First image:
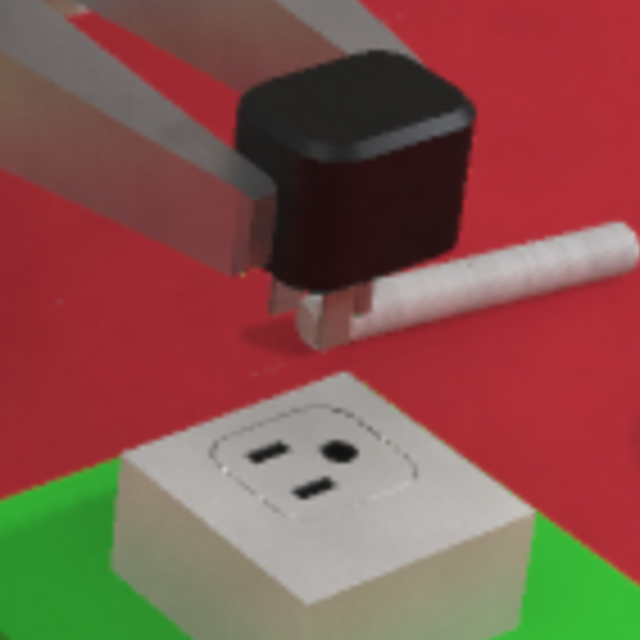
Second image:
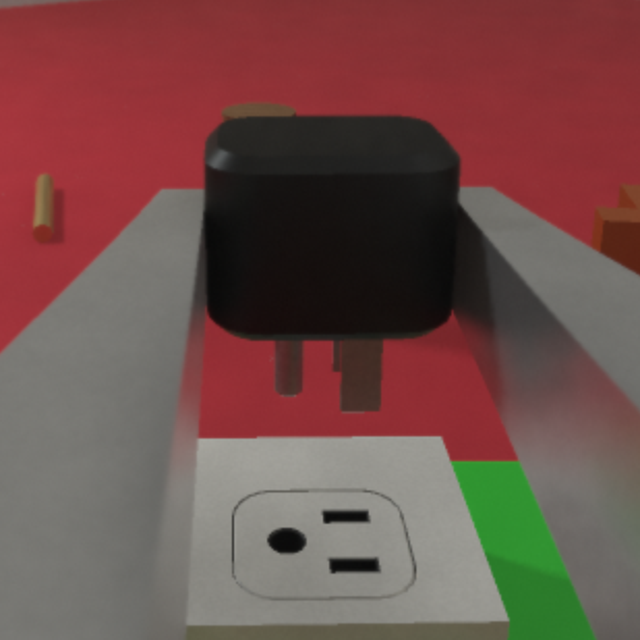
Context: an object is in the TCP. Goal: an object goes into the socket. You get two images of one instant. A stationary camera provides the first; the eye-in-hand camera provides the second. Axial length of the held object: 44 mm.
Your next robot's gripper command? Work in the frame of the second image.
It's lined up and straight, so push it straight in.
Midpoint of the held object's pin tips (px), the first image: (331, 320)
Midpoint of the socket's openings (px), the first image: (313, 461)
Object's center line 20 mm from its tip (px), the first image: (343, 219)
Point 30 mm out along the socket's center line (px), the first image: (330, 316)
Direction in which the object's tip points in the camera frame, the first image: [-0.07, 0.86, 0.50]
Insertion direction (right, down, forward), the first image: [-0.06, 0.86, 0.50]
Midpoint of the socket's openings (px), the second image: (320, 540)
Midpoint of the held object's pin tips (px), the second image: (324, 390)
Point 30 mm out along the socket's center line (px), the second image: (324, 387)
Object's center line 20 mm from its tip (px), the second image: (326, 278)
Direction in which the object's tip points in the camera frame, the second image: [0.01, 0.95, 0.30]
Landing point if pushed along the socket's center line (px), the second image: (320, 539)
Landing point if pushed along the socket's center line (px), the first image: (314, 462)

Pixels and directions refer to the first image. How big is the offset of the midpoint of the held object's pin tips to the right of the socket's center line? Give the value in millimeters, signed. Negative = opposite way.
0.1
